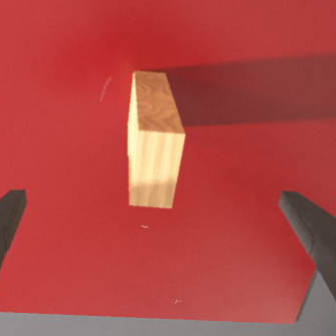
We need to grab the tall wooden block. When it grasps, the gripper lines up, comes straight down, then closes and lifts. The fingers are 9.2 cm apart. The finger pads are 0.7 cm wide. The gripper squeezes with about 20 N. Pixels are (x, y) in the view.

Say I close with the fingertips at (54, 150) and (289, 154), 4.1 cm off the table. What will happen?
It's held firmly, and lifts cleanly.
